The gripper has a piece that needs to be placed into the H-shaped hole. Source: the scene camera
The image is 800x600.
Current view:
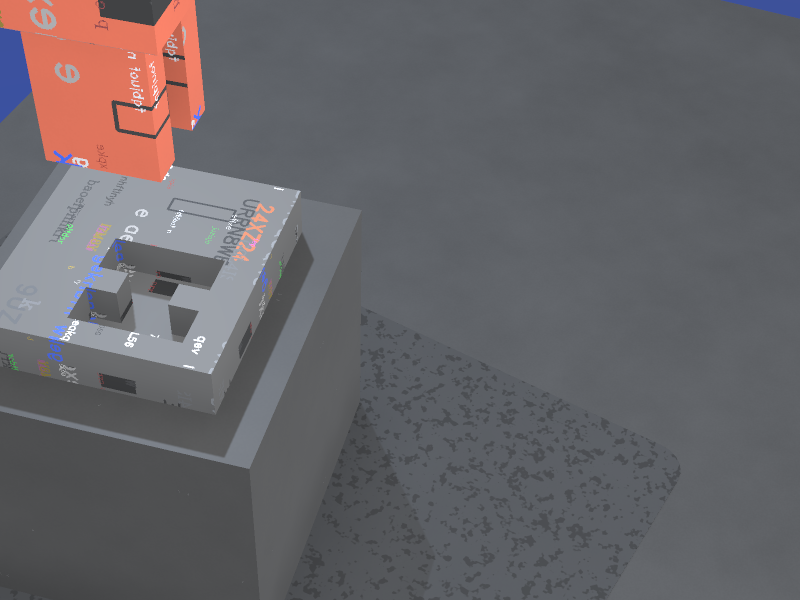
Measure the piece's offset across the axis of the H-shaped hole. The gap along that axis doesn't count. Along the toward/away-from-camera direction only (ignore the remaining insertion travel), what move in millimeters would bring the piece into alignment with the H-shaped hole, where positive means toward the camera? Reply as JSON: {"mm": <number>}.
{"mm": -1.6}
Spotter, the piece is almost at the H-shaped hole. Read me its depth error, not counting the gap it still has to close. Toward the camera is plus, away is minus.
+1.6 mm
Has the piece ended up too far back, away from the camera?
No
